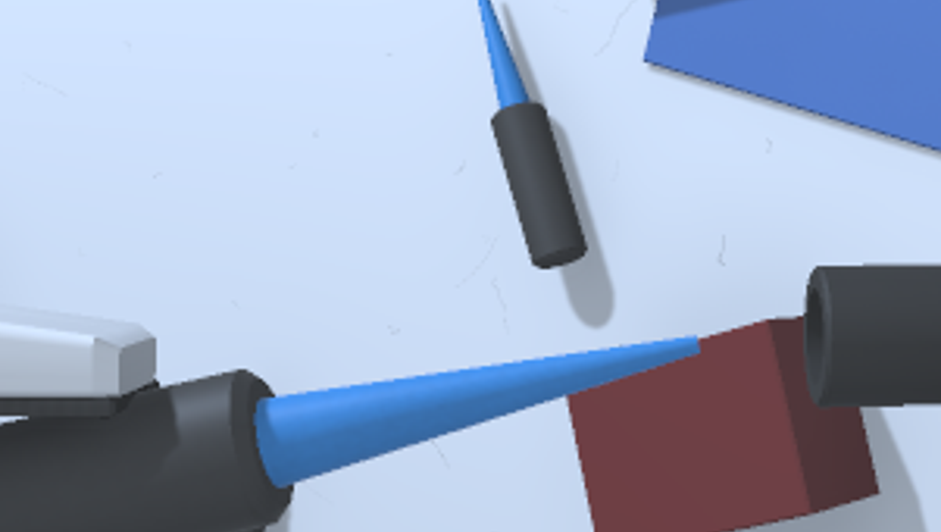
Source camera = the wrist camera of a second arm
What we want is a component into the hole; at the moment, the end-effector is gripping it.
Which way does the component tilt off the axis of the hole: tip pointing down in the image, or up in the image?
Up
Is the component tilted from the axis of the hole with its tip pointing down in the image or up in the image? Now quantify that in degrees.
Up, 12 deg
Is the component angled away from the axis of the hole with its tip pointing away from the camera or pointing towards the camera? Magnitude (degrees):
Towards, 6 deg
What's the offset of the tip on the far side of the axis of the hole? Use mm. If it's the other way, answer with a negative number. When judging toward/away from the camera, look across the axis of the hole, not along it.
-12
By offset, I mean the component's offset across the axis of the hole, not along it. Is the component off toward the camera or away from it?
toward
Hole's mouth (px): [814, 336]
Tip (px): [698, 344]
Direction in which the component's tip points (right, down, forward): [0.97, -0.22, 0.11]
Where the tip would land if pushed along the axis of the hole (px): [840, 342]
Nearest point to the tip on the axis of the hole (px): [684, 337]
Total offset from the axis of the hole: 12 mm
